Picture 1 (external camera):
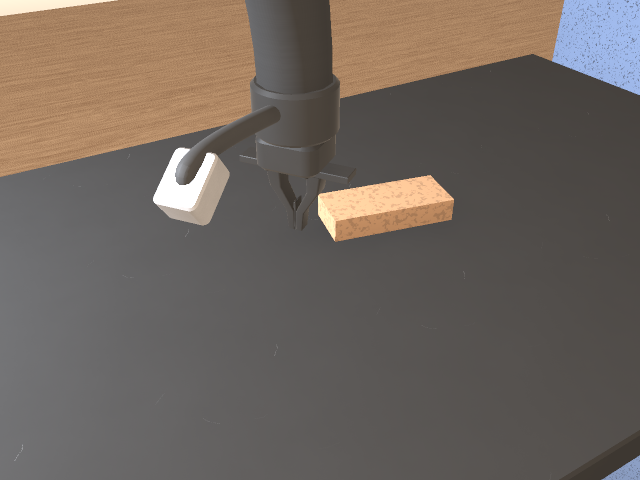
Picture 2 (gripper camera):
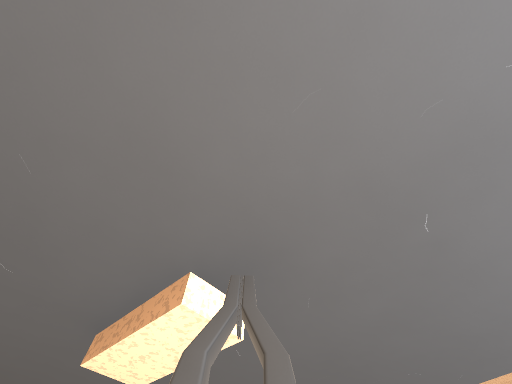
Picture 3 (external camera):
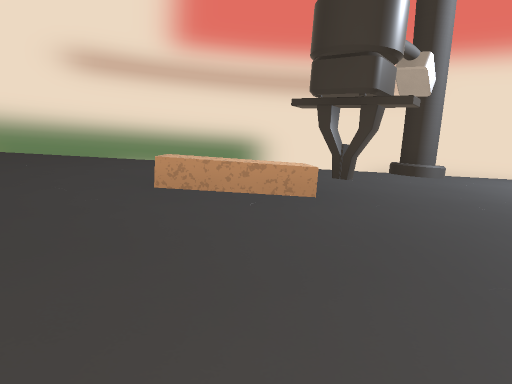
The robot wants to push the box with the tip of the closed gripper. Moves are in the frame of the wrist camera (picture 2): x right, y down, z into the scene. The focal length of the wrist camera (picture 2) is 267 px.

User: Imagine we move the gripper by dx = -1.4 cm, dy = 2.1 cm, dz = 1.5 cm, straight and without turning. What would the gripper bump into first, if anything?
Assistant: The box

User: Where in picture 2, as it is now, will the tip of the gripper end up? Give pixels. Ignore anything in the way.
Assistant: [220, 309]

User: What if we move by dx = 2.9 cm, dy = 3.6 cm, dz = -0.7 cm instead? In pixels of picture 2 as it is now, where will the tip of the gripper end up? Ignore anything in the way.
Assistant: [298, 356]

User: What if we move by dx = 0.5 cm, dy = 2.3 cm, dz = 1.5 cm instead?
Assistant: [252, 312]

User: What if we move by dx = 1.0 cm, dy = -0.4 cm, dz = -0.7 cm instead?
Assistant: [262, 280]

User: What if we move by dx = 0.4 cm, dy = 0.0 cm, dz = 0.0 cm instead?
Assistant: [250, 282]

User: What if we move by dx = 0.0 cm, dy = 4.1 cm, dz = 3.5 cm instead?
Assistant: [245, 325]
